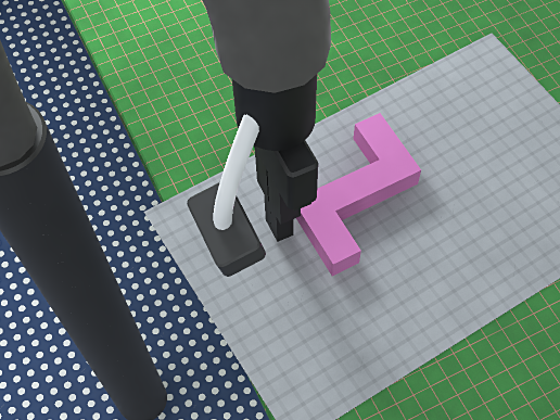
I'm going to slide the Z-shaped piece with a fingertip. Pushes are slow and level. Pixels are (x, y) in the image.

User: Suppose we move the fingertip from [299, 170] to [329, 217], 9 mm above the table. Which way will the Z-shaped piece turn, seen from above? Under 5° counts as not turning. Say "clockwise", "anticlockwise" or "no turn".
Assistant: anticlockwise
